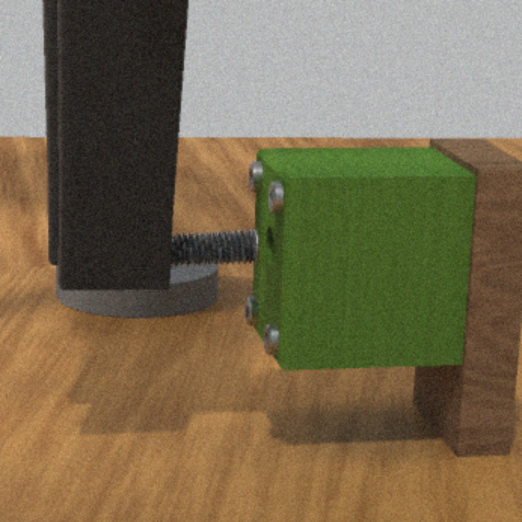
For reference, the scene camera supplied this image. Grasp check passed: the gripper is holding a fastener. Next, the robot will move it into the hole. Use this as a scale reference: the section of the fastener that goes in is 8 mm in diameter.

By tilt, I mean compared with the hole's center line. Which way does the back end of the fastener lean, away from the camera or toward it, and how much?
Away from the camera, 4 degrees.
